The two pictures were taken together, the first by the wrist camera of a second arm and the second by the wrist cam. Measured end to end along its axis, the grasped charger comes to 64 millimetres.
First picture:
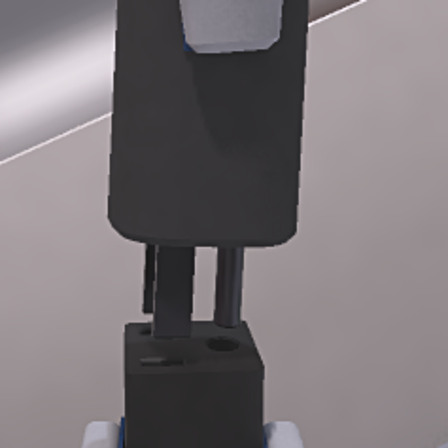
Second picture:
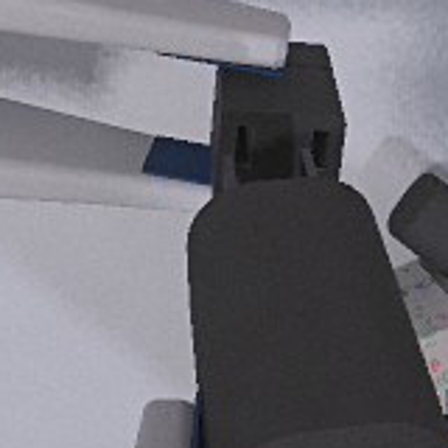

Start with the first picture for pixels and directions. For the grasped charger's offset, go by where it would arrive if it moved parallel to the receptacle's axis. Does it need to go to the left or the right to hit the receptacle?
left
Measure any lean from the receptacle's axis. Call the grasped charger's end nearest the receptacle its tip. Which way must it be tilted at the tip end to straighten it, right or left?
right
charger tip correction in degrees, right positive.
3.1
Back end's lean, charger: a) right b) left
a
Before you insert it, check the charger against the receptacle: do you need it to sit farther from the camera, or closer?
Farther
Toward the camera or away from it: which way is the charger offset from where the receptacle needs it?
Toward
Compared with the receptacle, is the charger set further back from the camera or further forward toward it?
Further forward
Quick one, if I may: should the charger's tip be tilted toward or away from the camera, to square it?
Away
